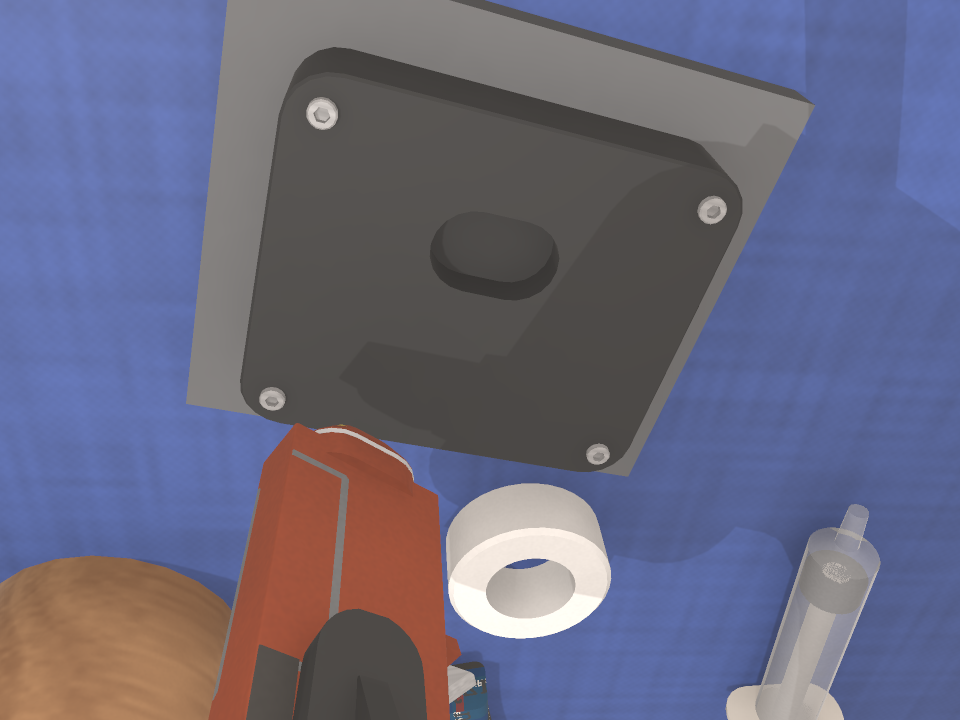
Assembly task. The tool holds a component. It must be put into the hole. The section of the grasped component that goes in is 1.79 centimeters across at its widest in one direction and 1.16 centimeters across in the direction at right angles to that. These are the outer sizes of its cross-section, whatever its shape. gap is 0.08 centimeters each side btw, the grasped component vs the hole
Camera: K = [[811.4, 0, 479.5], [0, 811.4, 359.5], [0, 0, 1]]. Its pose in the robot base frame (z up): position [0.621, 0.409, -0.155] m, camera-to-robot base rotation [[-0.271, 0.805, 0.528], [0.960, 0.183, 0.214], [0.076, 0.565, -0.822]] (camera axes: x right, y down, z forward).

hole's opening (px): [495, 257]
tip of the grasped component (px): [355, 453]
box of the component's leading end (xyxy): [313, 424, 395, 480]
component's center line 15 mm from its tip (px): [349, 528]
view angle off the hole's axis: 28°
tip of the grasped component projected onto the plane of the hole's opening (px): [360, 381]
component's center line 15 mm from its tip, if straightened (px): [349, 530]

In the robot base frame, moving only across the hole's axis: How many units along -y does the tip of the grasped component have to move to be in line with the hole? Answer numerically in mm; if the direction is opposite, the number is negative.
-14.9

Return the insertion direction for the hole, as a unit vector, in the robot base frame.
[0.00, 0.00, -1.00]

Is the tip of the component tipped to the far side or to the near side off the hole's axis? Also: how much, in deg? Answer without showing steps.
1° to the far side

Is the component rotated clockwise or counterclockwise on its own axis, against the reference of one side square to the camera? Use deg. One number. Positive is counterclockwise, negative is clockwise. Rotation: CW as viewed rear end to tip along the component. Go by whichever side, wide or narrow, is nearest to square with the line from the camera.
-30

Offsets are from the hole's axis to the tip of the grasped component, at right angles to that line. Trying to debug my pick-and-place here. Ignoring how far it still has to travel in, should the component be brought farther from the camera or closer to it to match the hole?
Closer

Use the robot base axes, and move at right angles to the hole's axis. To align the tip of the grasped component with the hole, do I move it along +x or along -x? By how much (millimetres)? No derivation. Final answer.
26.7 mm -x

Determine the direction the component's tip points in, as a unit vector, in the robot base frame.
[0.02, 0.00, -1.00]

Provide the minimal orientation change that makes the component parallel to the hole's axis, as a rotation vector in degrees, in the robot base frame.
[0, 1, 0]

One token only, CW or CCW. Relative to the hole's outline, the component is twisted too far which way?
CW
